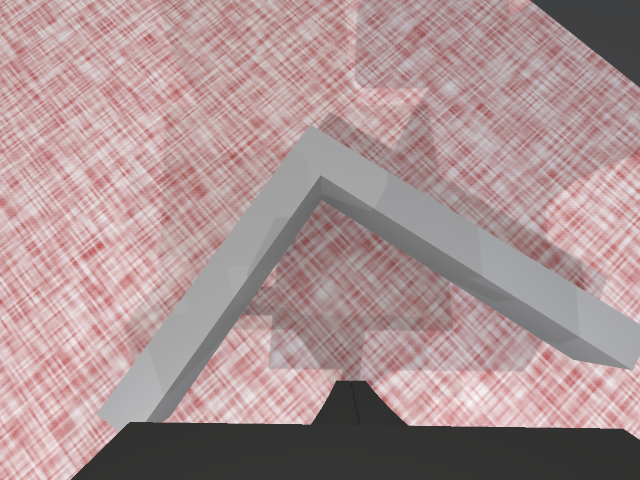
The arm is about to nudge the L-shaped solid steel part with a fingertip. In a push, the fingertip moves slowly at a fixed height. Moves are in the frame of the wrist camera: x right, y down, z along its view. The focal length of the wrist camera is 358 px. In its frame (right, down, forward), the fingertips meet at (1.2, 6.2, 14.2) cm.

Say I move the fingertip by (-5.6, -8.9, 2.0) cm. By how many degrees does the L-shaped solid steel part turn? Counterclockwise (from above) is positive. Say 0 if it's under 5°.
-24

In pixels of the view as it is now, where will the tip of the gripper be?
(223, 179)

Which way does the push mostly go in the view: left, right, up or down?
up

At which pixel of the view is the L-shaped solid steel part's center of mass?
(349, 264)

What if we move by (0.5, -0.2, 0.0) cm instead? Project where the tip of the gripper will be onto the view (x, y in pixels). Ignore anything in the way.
(363, 391)

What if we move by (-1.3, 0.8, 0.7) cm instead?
(319, 407)

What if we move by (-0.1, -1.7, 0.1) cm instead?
(348, 351)

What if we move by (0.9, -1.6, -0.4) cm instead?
(374, 358)

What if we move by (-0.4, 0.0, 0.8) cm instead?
(340, 387)
